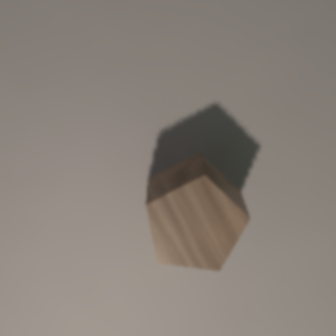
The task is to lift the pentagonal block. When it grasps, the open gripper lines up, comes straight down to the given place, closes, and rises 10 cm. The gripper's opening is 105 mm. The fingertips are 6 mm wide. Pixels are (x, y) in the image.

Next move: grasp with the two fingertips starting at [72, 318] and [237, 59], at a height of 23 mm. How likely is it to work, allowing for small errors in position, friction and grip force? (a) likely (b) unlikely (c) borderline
b
